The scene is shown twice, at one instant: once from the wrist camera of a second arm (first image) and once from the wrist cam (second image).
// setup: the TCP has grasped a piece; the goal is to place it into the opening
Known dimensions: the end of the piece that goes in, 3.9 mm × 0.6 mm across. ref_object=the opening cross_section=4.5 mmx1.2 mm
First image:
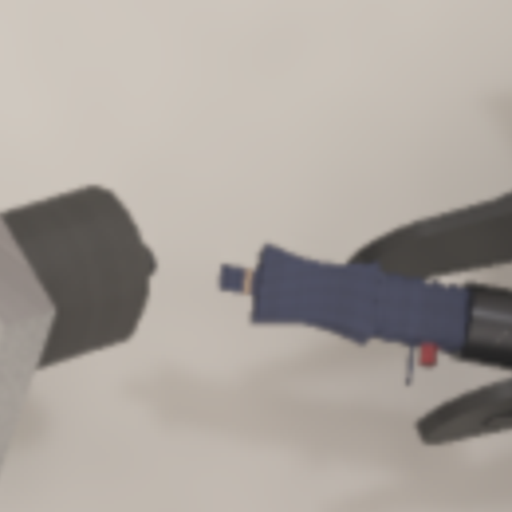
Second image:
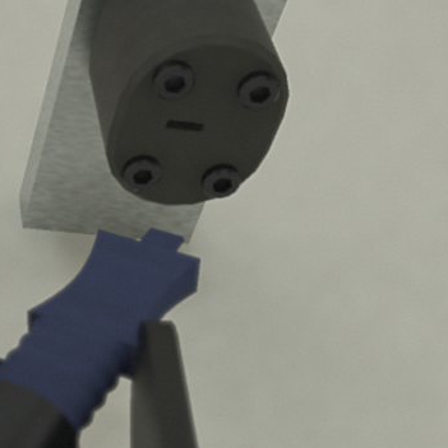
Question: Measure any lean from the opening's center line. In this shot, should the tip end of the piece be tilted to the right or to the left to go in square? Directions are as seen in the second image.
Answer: It should be tilted to the left.
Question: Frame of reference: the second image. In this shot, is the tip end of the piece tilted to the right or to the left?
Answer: It's tilted to the right.
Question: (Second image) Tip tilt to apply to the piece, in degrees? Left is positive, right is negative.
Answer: +29°
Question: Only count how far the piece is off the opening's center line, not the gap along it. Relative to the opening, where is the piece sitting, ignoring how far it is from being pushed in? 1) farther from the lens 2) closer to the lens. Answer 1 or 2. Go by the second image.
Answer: 1
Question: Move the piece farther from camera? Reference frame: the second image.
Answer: No
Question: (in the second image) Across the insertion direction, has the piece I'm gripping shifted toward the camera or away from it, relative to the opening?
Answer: It has shifted away from the camera.
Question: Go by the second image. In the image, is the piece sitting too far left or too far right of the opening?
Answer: Left
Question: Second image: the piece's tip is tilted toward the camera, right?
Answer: no
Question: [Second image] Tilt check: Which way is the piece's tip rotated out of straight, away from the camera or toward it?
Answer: The tip is rotated 18° away from the camera.
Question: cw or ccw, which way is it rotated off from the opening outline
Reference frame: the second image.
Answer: ccw
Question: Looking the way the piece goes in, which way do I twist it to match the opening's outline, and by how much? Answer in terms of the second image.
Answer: Clockwise, 13°
